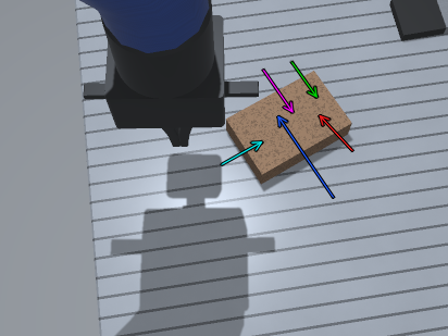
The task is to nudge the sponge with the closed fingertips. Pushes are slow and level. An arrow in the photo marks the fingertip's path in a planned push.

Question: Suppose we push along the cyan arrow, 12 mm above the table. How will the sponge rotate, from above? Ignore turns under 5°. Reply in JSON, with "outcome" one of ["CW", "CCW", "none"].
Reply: {"outcome": "none"}
